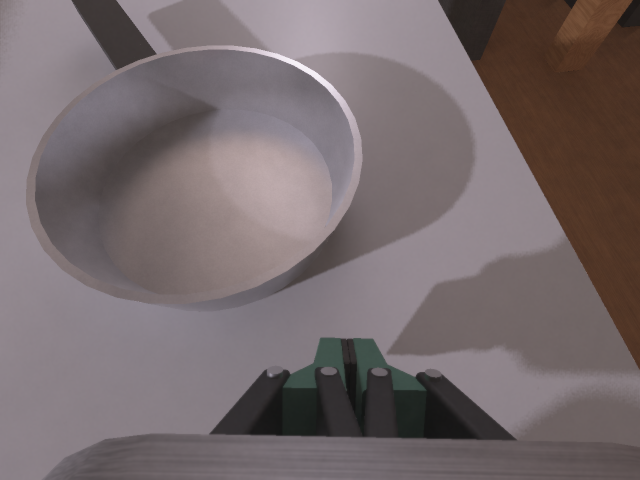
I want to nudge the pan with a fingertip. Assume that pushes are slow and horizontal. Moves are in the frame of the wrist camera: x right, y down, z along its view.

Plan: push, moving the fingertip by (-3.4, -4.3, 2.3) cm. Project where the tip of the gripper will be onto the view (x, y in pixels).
(261, 246)

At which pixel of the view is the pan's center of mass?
(206, 171)

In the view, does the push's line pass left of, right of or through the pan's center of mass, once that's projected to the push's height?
Through it

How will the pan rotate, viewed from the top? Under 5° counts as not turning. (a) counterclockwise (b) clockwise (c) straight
c

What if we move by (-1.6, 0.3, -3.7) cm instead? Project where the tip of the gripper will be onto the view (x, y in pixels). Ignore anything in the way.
(293, 425)

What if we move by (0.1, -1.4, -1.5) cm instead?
(351, 339)

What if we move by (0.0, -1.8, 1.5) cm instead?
(343, 309)
